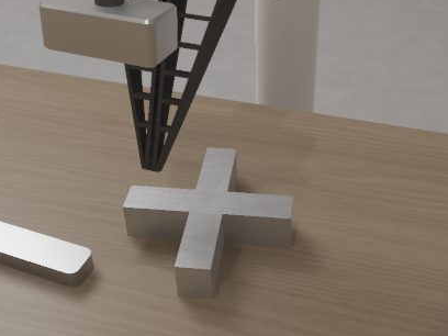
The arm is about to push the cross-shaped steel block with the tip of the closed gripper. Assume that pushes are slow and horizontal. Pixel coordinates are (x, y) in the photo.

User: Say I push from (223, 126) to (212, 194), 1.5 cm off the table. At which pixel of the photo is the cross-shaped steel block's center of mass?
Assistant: (209, 216)

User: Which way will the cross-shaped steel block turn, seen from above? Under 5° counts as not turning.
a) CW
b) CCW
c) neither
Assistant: c
